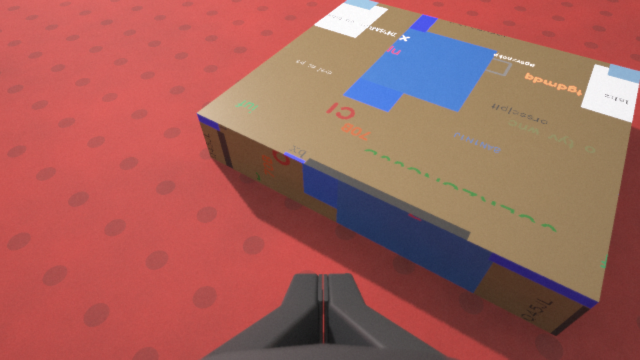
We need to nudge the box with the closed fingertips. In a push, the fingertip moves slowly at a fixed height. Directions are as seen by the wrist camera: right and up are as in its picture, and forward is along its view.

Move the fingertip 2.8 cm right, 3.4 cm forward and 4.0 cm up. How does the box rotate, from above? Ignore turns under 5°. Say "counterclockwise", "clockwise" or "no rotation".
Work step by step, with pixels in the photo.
The push goes from [323, 312] to [396, 174].
In the photo, it goes mostly up.
The center of mass is at [423, 114].
The push's line passes through the center of mass.
Pushing up, through the center of mass, slides it with almost no turn.
Answer: no rotation

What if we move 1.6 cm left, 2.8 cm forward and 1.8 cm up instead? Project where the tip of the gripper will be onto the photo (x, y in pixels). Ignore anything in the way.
[277, 235]

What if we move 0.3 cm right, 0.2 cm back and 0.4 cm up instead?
[334, 300]

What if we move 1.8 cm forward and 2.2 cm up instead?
[322, 226]
